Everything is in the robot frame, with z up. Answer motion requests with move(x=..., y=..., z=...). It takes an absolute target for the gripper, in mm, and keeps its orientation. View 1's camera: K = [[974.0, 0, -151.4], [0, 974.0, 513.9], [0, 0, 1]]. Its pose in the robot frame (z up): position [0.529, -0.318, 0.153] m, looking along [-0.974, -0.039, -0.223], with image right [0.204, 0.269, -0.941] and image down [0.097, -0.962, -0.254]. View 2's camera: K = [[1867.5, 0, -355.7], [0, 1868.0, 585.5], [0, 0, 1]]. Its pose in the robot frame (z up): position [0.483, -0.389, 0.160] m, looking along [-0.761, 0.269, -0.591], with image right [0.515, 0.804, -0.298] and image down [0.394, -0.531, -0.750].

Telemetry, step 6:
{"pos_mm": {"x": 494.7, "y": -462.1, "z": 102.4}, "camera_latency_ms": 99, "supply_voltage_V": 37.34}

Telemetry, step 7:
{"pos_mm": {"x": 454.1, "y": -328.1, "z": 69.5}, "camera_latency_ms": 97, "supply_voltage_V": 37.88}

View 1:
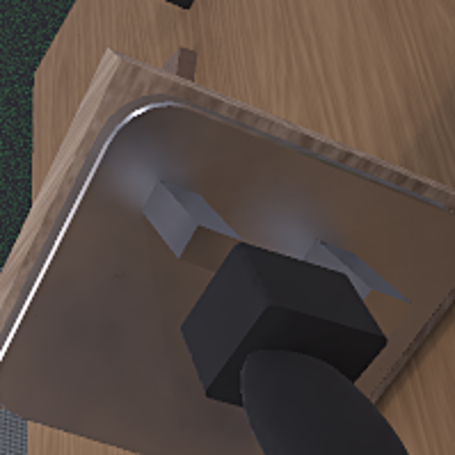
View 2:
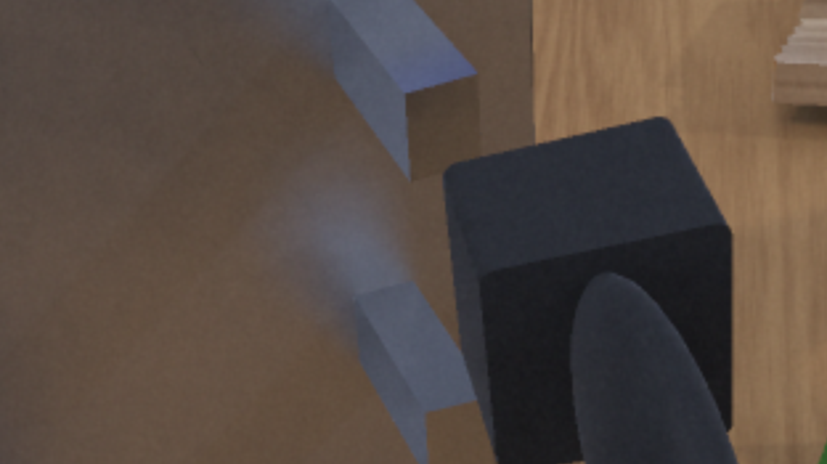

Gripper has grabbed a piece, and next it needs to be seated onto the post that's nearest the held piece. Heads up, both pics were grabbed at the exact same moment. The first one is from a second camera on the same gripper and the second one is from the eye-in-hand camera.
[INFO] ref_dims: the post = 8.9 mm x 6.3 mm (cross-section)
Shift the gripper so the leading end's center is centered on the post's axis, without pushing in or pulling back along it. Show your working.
Now at {"x": 454.1, "y": -328.1, "z": 69.5}
Move by {"x": -0.6, "y": -0.9, "z": -1.1}
x: 454.1 - 0.6 = 453.5
y: -328.1 - 0.9 = -329.0
z: 69.5 - 1.1 = 68.4
Answer: move(x=453.5, y=-329.0, z=68.4)

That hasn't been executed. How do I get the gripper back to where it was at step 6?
move(x=494.7, y=-462.1, z=102.4)
